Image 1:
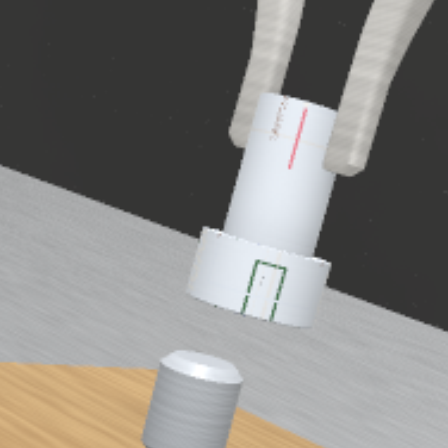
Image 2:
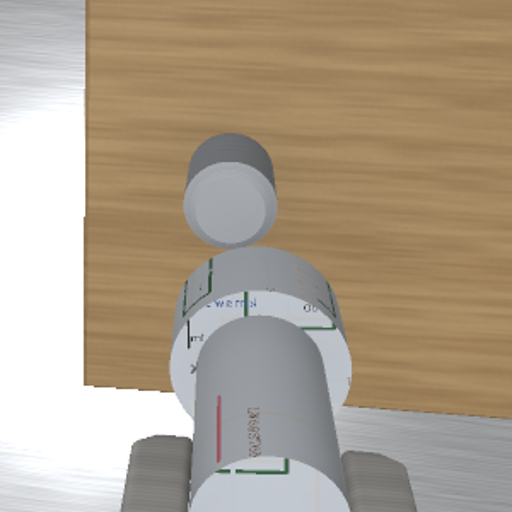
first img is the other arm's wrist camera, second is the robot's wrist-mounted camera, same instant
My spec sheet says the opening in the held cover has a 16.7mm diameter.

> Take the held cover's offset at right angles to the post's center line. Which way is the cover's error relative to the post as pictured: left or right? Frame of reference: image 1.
Right
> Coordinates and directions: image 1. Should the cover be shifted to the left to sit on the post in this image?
Yes
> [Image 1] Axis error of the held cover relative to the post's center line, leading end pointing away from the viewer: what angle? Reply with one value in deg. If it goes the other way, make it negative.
-2
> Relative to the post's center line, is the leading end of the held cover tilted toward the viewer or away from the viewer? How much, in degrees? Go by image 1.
2 deg toward
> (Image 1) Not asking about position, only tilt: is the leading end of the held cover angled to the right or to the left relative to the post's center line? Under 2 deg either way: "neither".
neither
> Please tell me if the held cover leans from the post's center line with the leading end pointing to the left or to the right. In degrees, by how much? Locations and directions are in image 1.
1 deg left
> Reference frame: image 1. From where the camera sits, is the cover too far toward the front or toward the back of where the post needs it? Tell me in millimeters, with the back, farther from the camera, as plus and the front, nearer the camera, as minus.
+13.6 mm
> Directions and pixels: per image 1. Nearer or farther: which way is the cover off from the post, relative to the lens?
Farther
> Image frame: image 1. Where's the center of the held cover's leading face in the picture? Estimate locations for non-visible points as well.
(249, 310)
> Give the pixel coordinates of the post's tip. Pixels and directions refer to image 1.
(204, 359)
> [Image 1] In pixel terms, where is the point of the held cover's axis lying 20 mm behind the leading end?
(277, 210)
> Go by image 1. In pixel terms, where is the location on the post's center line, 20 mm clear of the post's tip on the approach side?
(232, 253)
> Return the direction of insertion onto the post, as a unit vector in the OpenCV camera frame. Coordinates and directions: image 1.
[-0.26, 0.96, 0.14]
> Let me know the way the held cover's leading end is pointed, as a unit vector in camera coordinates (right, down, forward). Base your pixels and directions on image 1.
[-0.27, 0.96, 0.10]
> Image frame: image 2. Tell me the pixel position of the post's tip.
(230, 210)
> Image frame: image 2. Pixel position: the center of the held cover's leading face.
(256, 319)
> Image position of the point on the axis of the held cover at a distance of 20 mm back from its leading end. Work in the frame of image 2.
(262, 403)
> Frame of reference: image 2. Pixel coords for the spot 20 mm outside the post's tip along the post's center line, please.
(229, 267)
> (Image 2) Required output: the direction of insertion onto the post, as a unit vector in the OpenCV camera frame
[0.09, -0.23, 0.97]
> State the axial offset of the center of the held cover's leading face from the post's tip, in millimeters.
9.0
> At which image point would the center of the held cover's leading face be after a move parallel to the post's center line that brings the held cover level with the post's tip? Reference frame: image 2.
(255, 291)
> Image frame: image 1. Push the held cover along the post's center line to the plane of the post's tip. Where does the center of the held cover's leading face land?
(237, 355)
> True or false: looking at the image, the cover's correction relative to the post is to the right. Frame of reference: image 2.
False
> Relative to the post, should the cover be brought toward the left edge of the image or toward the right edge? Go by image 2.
It should be brought toward the left edge.
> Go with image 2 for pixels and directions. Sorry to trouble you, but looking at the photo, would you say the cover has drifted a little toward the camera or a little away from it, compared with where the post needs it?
away
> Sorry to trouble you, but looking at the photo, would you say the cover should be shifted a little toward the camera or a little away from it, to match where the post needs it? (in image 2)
toward
